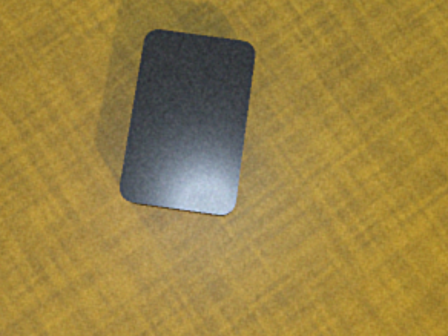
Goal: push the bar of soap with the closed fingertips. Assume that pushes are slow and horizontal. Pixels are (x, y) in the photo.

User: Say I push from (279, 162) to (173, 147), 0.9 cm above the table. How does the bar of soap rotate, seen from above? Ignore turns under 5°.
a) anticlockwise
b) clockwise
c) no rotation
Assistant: b
